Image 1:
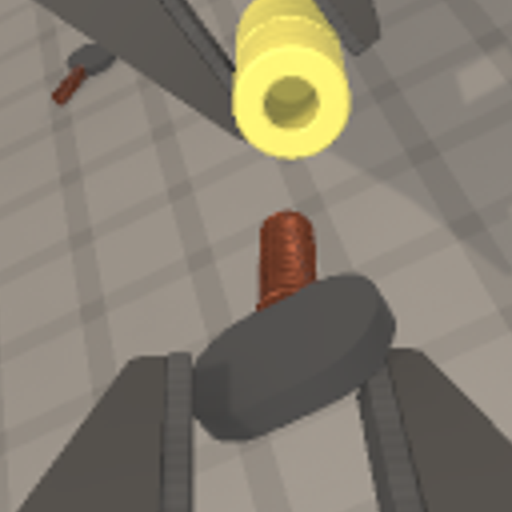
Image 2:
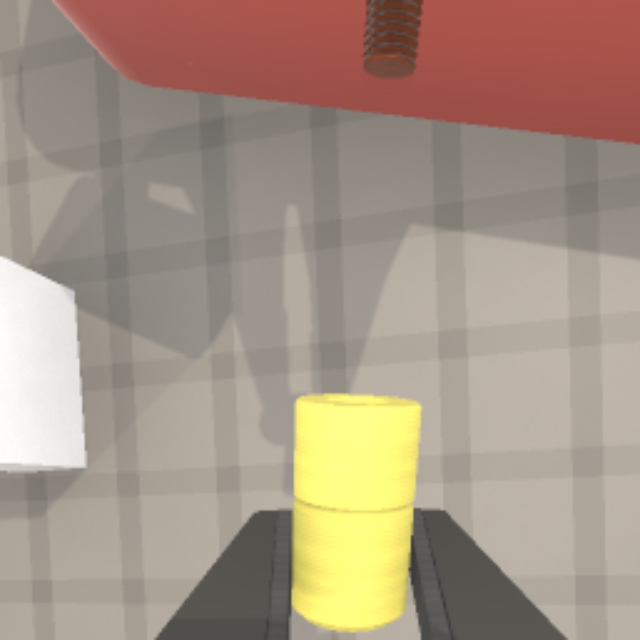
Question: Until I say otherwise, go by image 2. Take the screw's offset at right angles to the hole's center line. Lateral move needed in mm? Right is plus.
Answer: -1.2 mm

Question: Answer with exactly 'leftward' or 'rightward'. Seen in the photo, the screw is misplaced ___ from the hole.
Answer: rightward
